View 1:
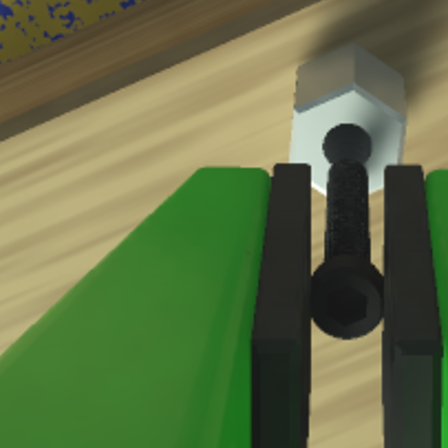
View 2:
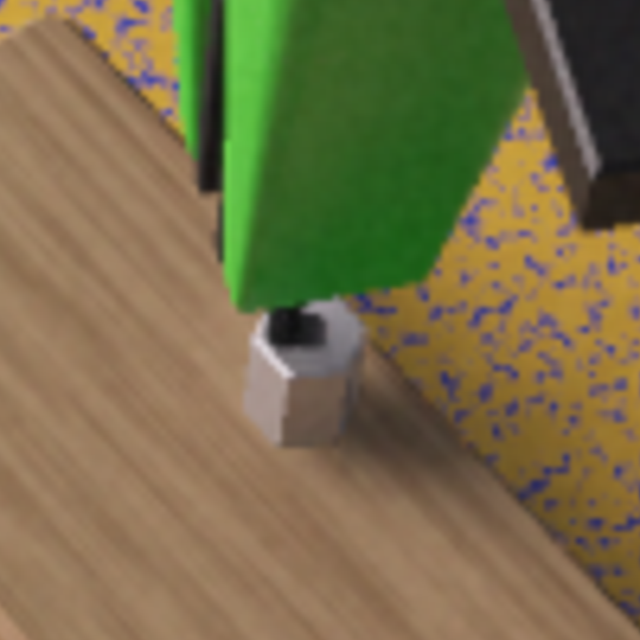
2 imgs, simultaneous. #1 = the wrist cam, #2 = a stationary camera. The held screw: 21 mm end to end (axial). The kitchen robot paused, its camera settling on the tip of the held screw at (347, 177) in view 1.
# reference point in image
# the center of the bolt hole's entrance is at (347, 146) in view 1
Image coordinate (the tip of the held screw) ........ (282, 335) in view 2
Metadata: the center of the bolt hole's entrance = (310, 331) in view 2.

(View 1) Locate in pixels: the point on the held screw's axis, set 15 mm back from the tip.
(347, 265)

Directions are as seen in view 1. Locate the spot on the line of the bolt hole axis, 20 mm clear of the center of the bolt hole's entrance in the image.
(346, 264)

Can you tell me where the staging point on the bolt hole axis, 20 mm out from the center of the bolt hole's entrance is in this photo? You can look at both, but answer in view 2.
(332, 178)

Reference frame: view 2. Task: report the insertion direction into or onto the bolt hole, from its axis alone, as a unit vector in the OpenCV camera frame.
[-0.01, 0.46, 0.89]

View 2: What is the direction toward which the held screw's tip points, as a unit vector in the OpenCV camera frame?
[-0.01, 0.46, 0.89]

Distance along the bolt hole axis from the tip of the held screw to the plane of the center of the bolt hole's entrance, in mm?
0 mm

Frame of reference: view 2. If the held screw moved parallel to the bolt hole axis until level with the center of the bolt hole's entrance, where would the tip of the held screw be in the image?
(282, 336)

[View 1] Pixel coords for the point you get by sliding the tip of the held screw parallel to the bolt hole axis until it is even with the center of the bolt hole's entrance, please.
(347, 176)

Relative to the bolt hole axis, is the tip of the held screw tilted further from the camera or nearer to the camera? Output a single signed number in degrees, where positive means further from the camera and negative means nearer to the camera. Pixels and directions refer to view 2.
0

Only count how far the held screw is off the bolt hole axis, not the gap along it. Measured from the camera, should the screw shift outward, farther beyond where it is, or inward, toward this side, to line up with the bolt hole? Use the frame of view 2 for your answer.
Outward

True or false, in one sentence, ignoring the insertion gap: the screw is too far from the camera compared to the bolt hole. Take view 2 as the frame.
False, it is not too far from the camera.

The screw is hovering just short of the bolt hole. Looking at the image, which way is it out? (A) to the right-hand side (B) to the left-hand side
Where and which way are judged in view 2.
B

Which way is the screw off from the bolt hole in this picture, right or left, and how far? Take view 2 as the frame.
Left, 2 mm

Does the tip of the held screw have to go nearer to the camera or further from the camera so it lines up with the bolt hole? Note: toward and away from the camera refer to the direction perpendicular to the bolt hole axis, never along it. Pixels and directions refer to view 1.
Nearer

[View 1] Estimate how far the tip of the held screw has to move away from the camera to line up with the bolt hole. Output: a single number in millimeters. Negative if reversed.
-2
